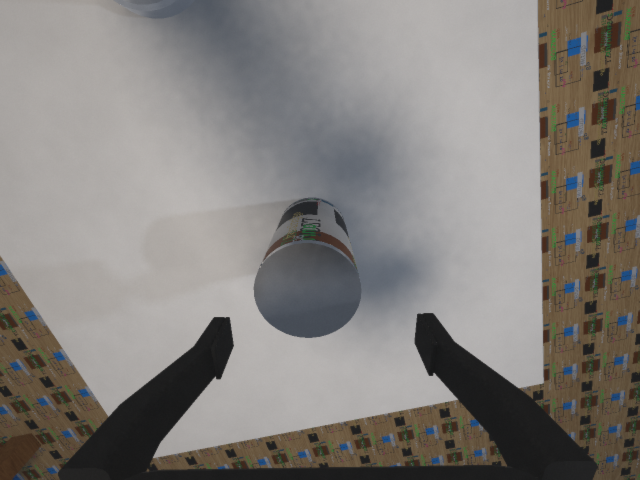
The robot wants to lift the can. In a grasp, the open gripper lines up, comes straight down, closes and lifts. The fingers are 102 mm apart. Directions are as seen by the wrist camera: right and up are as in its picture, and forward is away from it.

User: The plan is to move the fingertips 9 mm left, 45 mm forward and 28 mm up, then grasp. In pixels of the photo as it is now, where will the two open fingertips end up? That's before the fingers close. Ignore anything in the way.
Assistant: (237, 273) and (382, 270)

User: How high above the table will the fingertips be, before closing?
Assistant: 92 mm

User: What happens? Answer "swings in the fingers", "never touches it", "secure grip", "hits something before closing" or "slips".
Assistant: secure grip

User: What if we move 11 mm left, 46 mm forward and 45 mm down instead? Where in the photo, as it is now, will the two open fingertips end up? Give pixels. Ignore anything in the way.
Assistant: (235, 375) and (379, 373)

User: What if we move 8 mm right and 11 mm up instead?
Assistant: (246, 310) and (429, 307)

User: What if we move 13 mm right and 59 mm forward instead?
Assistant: (271, 308) and (407, 305)

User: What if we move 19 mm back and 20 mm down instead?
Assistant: (221, 383) and (427, 379)

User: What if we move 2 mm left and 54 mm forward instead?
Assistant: (250, 309) and (389, 307)

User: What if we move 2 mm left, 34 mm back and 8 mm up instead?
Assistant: (206, 335) and (434, 331)

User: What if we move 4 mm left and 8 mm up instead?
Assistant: (224, 317) and (407, 314)

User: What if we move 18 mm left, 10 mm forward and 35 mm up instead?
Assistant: (206, 267) and (379, 263)
